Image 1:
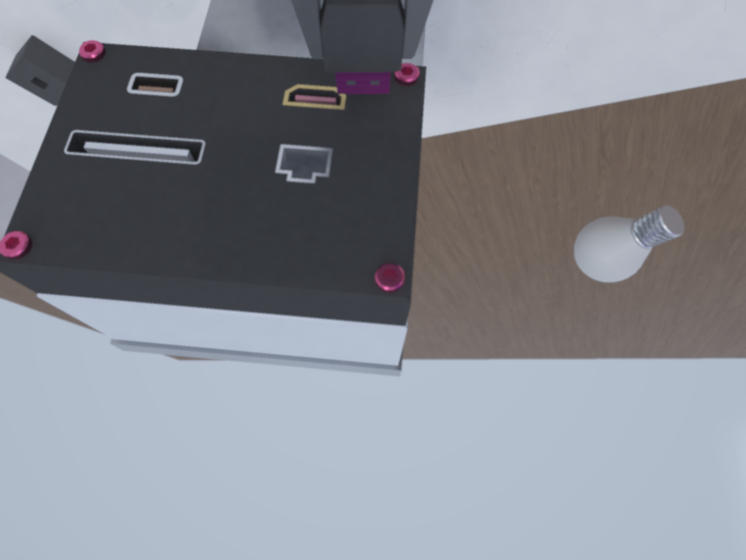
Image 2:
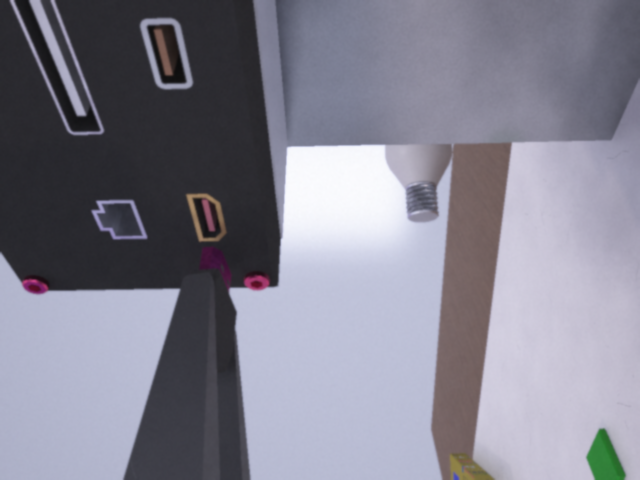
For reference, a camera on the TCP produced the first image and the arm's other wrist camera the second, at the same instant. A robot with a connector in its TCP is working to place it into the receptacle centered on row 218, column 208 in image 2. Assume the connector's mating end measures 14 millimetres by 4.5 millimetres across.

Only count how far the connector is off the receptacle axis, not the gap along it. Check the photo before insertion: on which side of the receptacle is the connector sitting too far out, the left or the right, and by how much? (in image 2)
The right, 4.3 mm

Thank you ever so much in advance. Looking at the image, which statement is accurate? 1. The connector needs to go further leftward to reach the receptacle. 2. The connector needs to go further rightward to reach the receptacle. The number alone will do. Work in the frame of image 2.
1

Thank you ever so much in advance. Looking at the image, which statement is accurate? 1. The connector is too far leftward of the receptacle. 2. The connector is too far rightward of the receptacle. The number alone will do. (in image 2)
2

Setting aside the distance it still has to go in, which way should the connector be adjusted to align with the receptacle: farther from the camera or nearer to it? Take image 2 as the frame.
Nearer

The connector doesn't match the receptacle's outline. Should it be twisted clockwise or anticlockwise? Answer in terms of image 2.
clockwise

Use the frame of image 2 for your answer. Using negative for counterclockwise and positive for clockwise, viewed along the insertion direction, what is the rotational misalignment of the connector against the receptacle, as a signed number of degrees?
-6°

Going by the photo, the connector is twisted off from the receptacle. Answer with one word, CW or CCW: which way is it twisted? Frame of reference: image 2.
CCW
